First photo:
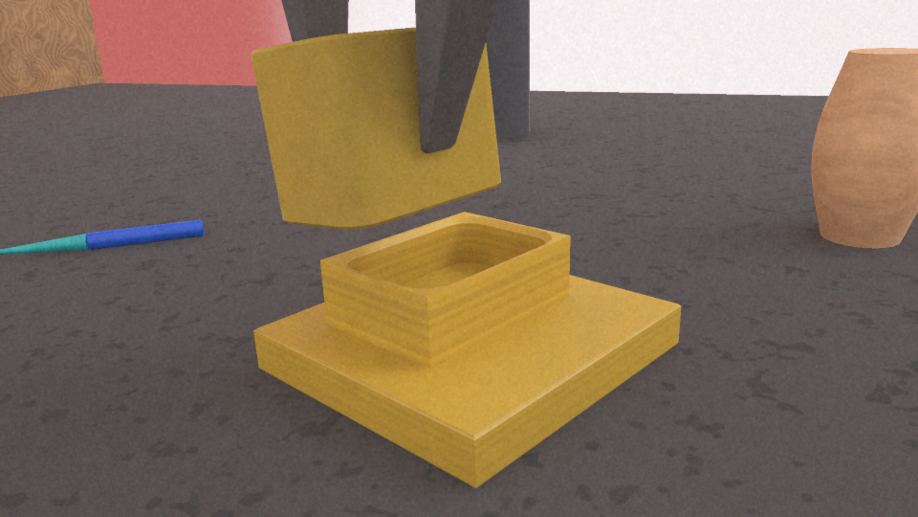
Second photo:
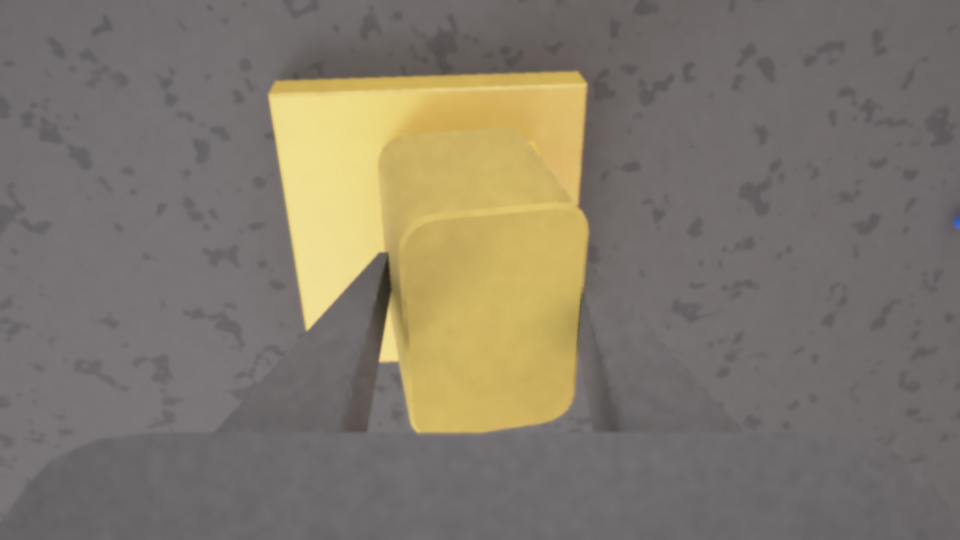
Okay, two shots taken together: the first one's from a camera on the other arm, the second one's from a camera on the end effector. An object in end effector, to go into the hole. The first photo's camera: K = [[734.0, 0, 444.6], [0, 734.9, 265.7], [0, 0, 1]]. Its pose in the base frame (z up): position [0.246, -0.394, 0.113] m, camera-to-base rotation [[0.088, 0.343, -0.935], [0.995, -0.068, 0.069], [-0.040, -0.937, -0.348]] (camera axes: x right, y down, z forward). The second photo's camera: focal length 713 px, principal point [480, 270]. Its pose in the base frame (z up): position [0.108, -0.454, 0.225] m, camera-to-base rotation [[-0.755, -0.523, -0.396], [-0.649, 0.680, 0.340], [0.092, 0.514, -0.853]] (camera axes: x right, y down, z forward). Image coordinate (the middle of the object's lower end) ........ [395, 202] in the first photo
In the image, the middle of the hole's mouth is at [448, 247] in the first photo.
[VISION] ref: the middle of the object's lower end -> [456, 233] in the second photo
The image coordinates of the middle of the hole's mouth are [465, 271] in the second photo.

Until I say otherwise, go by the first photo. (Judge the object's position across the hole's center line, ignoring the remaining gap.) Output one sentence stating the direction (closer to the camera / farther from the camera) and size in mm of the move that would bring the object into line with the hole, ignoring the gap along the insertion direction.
Move it 19.6 mm farther from the camera.

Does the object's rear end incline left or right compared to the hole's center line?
Left

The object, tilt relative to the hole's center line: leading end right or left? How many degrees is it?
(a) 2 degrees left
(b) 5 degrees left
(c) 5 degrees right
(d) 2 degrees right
c
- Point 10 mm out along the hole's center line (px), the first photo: [447, 217]
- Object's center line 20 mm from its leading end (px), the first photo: [385, 131]
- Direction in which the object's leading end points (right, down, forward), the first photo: [0.13, 0.95, 0.27]
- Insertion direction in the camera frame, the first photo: [0.04, 0.94, 0.35]
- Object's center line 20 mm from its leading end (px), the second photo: [471, 271]
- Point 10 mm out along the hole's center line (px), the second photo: [468, 288]
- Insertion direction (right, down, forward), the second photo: [-0.09, -0.51, 0.85]
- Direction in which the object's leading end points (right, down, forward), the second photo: [-0.21, -0.50, 0.84]
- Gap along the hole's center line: 21.0 mm
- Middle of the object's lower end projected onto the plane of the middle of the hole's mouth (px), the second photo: [451, 199]
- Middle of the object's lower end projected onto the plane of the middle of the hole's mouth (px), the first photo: [400, 271]
